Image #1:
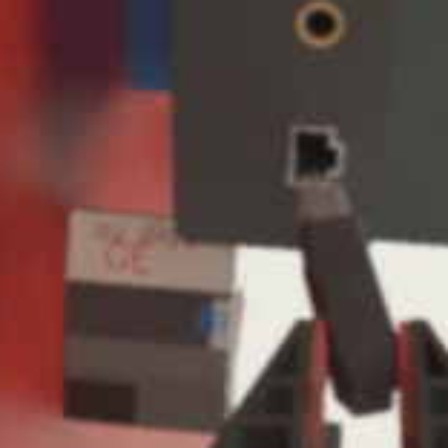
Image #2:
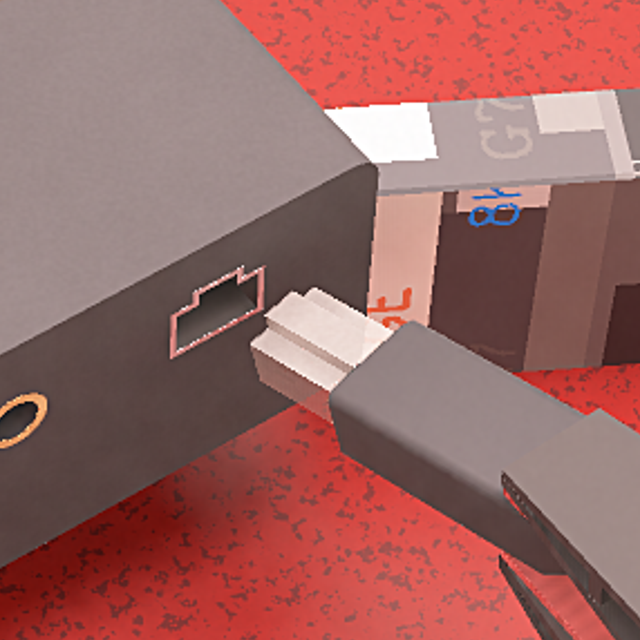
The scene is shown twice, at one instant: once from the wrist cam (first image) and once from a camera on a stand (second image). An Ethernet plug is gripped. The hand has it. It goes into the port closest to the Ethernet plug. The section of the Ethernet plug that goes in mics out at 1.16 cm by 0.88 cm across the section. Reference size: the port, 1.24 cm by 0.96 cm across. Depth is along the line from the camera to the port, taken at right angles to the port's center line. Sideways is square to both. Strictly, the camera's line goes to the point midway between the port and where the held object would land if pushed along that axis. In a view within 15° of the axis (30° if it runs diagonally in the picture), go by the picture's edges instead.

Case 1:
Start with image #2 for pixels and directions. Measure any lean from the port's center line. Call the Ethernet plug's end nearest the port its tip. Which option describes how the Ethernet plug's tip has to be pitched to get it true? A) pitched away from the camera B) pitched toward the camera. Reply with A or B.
B
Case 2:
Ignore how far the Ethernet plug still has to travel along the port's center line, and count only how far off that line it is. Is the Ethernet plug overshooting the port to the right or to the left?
right
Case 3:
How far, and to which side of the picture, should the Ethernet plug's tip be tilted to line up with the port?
15.3° to the right
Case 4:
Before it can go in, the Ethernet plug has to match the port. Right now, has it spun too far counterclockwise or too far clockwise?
counterclockwise
